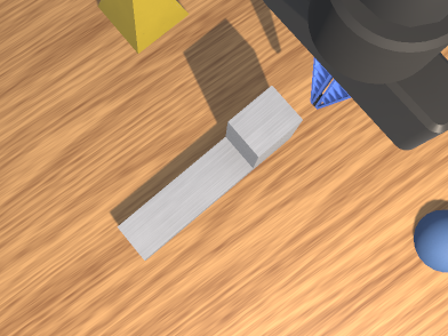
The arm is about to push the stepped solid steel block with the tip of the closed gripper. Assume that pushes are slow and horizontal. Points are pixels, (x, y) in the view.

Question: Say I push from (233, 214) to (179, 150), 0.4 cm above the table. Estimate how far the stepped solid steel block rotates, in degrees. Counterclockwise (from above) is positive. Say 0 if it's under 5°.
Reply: -45
